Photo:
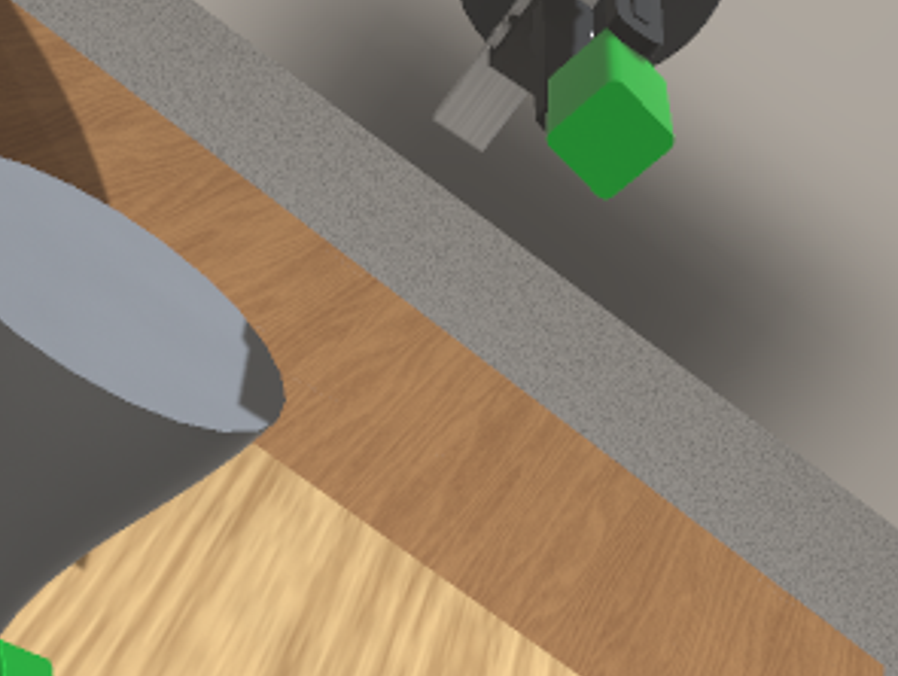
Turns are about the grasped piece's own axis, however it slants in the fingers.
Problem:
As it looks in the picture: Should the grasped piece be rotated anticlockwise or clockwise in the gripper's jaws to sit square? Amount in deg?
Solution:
anticlockwise, 12 degrees
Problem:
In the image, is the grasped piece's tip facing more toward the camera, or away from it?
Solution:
toward
